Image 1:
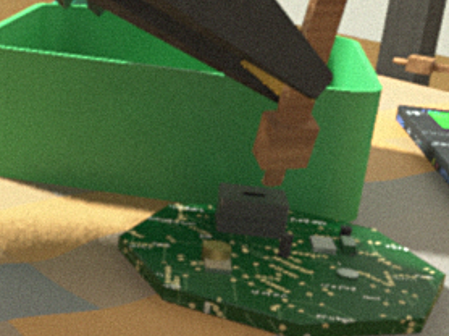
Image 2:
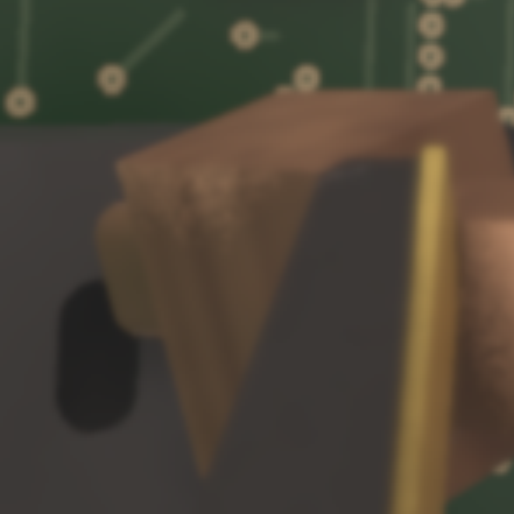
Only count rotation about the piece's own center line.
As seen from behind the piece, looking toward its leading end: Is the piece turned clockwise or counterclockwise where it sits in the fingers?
counterclockwise
